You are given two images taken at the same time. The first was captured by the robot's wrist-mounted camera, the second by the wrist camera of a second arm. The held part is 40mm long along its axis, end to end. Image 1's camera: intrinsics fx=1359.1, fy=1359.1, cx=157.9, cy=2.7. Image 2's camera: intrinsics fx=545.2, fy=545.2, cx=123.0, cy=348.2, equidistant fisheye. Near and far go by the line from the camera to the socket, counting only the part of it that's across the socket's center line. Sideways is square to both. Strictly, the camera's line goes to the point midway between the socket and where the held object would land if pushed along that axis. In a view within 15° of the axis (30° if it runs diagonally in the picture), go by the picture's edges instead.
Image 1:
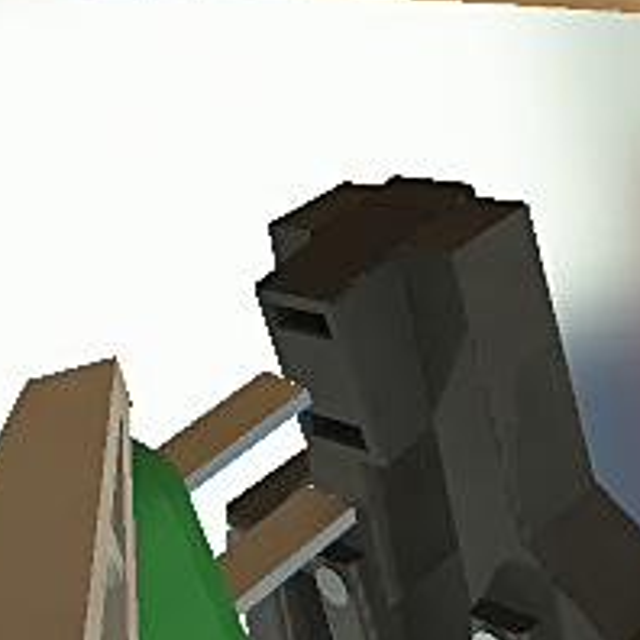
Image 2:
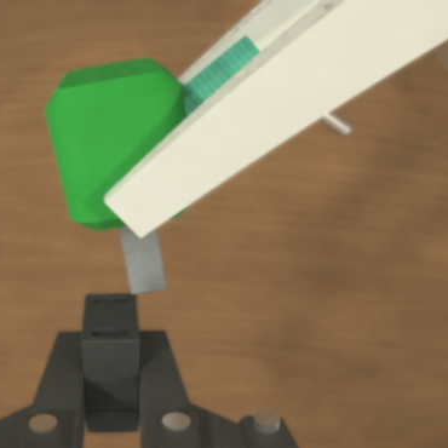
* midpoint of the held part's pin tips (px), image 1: [313, 442]
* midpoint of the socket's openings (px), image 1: [317, 376]
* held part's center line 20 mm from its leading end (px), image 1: [138, 577]
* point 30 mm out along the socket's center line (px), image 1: [96, 571]
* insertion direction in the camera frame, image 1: [0.70, -0.39, 0.60]
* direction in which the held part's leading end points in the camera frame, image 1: [0.79, -0.42, 0.46]
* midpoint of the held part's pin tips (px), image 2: [146, 274]
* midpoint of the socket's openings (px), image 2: [110, 314]
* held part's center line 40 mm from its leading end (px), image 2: [108, 70]
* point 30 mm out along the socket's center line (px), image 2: [107, 171]
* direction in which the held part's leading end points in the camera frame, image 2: [0.17, 0.79, 0.58]
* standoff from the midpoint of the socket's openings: 8.8 mm
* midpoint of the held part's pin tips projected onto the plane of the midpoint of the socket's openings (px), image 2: [145, 313]
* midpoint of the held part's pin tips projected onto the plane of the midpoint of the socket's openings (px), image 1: [372, 388]

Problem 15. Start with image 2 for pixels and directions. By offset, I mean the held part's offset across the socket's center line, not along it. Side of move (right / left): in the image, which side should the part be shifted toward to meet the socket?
Left

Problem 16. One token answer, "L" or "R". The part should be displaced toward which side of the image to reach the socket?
L

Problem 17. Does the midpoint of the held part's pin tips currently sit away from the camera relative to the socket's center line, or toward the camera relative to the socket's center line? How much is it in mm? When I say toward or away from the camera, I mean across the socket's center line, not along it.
away, 0.5 mm

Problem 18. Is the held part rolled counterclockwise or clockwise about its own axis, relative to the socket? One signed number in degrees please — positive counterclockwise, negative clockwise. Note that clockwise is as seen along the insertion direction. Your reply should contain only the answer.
1.1

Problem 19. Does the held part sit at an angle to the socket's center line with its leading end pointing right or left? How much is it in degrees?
right, 9.5°

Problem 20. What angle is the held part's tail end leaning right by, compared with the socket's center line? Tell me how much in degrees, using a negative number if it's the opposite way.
-9.5

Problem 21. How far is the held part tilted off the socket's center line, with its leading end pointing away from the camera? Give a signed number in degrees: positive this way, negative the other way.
2.1

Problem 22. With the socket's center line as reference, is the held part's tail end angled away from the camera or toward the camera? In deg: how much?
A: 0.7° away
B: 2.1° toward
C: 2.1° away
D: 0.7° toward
B

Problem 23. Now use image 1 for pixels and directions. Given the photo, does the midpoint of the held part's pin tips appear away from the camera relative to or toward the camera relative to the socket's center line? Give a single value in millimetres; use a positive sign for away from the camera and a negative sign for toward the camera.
-5.8

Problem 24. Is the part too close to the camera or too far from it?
Too close
